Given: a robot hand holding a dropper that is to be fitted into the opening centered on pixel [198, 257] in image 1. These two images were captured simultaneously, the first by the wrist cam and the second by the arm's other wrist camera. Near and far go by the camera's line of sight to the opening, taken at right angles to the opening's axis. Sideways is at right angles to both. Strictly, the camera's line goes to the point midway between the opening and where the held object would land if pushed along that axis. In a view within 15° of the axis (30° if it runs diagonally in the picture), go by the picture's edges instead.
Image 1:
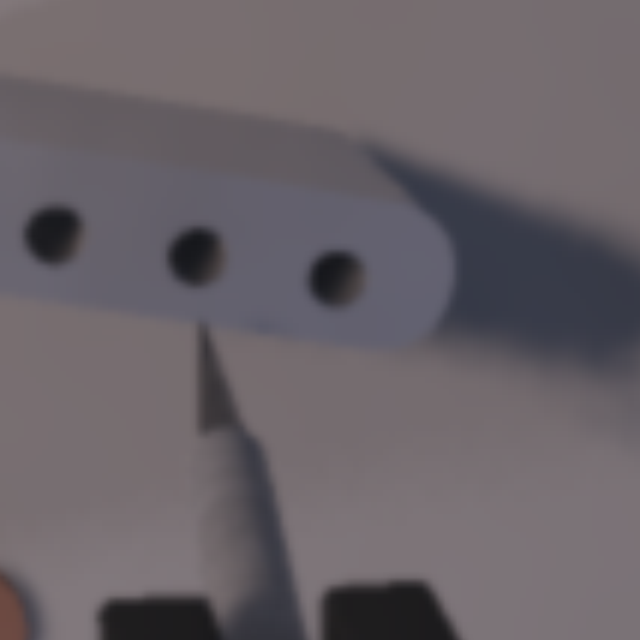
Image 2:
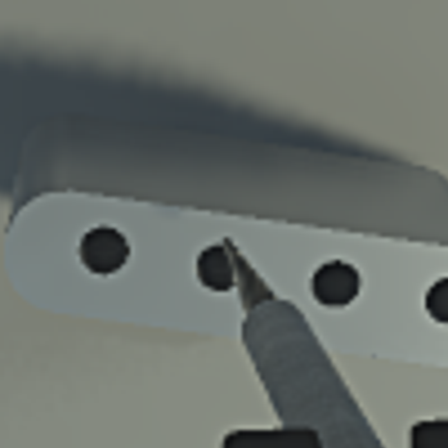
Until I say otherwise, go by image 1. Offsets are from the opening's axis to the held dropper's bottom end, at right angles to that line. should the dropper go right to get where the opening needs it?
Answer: yes
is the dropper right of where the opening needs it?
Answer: no
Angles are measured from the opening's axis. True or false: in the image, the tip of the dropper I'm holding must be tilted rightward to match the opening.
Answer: False
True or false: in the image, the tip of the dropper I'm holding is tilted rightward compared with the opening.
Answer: True
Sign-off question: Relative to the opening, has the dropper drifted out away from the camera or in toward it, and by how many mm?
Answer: Out away from the camera, 6 mm
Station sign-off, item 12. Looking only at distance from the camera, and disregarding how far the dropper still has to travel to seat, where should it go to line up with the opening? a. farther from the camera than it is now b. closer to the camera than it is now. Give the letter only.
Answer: b
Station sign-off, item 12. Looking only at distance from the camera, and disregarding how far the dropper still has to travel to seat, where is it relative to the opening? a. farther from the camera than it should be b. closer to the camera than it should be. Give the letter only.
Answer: a
